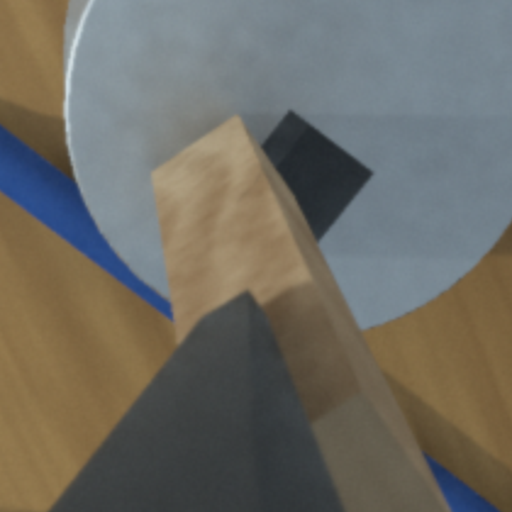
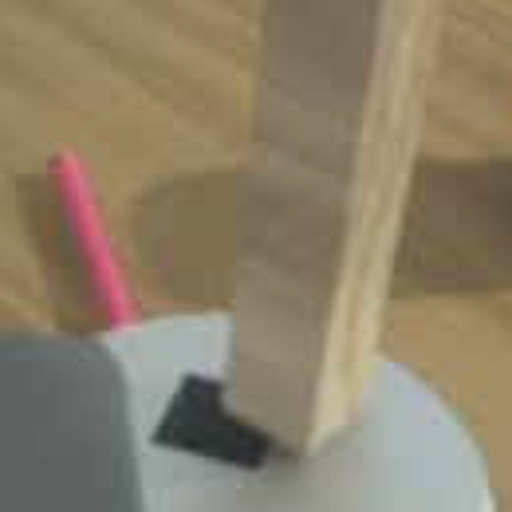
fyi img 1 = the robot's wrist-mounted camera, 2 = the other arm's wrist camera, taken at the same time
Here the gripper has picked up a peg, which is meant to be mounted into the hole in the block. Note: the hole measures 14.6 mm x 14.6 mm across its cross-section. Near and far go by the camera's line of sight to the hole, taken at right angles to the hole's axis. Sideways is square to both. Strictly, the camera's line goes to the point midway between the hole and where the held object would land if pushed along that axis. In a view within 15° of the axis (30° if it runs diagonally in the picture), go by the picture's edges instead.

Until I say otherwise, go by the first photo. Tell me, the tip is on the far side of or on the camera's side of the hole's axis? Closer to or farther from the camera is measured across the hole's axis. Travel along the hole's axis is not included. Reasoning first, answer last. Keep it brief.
The first photo: tip at [223, 184], hole at [298, 184]
The second photo: tip at [293, 405], hole at [220, 420]
Let g be the gap along the axis, d the offset away from the first photo's camera, and s the offset to the right in the first photo
s ≈ -8.9 mm
In the first photo it looks -5.1 mm out along the axis: 0.3 g + 0.95 d + 0.07 s = -5.1
In the second photo it looks 2.7 mm out along the axis: 0.73 g + 0.45 d - 0.51 s = 2.7
Solving: g = 0.5 mm, d = -4.9 mm
Answer: Camera's side
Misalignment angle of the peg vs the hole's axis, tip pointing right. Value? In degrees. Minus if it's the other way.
+1
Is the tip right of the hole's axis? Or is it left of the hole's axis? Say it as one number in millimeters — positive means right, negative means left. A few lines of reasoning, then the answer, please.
Tip at [223, 184], hole at [298, 184]
Gap along the axis ≈ 0.4 mm
Pushed straight in, it lands at [222, 183]
Its miss has a component of 67.3 px left
Scale that way ≈ 7.53 px/mm
Offset = 67.3 / 7.53 = 8.9 mm
Answer: -8.9
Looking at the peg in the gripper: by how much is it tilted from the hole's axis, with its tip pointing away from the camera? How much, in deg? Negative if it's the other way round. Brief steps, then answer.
If it were straight, the peg would be seen about 16° from end-on
It's seen about 16° from end-on
Its tail end leans 16 - 16 = 0°
Answer: 0
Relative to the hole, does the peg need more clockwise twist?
No.
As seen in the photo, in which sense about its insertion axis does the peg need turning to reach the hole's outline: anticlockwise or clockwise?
anticlockwise
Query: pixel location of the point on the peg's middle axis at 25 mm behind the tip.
[241, 239]
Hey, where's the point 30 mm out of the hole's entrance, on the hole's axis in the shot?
[339, 253]
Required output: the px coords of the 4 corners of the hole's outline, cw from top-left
[290, 108], [374, 172], [306, 257], [221, 195]
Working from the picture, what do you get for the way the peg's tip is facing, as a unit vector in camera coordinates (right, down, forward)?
[-0.08, -0.30, 0.95]
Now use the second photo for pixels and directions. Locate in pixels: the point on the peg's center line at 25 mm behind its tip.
[317, 251]
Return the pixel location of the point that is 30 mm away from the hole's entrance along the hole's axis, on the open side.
[235, 230]
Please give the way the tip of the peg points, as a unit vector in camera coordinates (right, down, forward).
[-0.09, 0.67, 0.73]
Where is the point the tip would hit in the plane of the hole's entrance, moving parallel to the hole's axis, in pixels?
[293, 407]
